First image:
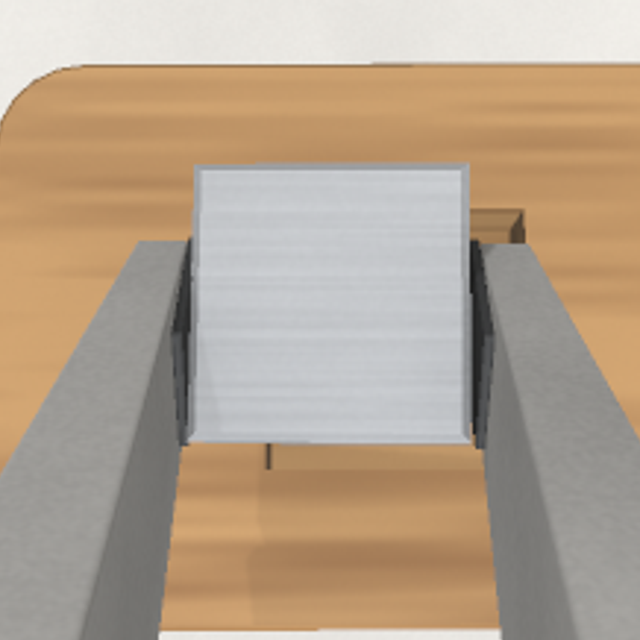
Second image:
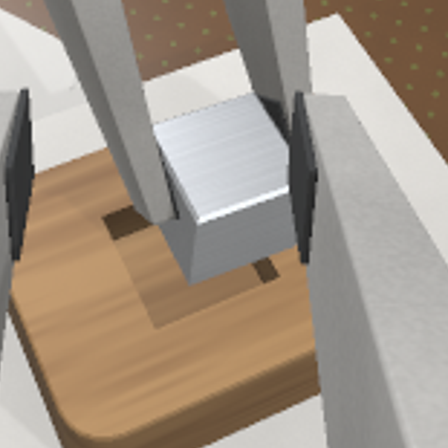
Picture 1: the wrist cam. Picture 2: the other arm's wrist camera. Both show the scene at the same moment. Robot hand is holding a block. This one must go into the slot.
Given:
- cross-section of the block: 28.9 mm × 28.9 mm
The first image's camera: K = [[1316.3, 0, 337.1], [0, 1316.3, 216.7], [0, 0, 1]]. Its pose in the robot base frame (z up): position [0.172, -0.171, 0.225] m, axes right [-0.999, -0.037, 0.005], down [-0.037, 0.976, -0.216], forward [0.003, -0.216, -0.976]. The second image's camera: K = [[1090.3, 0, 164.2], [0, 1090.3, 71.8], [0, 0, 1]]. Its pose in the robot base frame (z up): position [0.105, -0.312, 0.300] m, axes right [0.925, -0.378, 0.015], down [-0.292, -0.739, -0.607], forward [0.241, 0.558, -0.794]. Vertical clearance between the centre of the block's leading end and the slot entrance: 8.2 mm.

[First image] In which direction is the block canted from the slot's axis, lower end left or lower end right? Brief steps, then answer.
Lower end at (341, 325)
20 mm back along its center line: (333, 308)
If it were straight, that would be at (343, 300)
The difference has a component of 9.8 px left
At about 9.19 px/mm, that's 9.8 / 9.19 = 1.1 mm
Its back end leans asin(1.1 / 20) = 3° that way, so its lower end points right
So: right
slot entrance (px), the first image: (397, 336)
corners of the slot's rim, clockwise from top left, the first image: (267, 208), (524, 208), (533, 469), (265, 470)
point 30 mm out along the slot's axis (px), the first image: (411, 300)
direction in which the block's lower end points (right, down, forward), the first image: [0.05, 0.18, 0.98]
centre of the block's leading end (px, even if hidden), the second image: (217, 220)
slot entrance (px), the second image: (189, 246)
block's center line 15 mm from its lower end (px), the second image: (222, 185)
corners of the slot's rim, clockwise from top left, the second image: (101, 216), (219, 170), (280, 277), (155, 329)
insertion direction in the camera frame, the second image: [-0.02, 0.61, 0.79]
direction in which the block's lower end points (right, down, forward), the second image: [-0.05, 0.65, 0.76]
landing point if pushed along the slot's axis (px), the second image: (215, 236)
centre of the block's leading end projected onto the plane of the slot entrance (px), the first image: (341, 334)
